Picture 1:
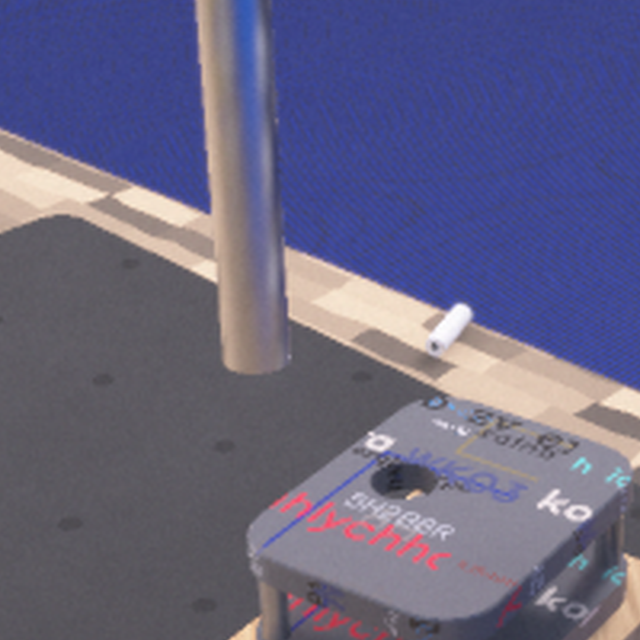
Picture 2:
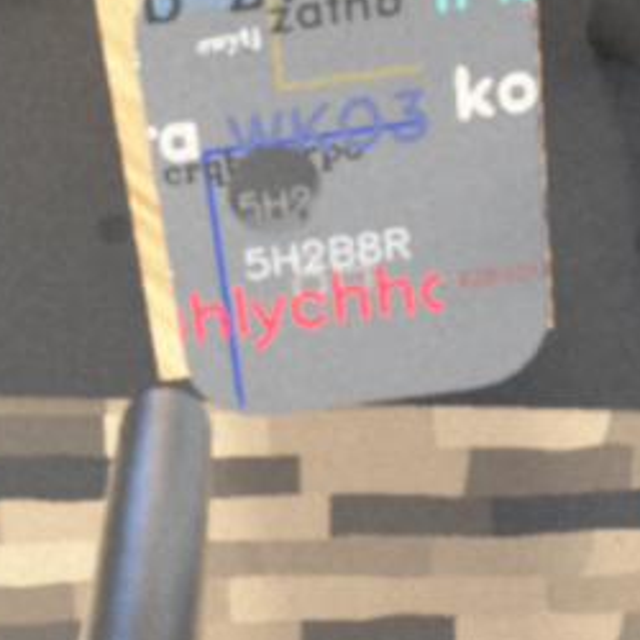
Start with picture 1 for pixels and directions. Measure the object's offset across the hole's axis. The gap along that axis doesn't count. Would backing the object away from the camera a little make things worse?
No
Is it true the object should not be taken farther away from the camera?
No
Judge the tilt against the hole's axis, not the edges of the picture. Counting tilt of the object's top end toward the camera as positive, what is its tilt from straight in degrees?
-4°
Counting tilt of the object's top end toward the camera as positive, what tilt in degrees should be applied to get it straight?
4°
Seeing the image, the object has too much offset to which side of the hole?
The left
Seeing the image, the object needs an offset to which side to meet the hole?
The right
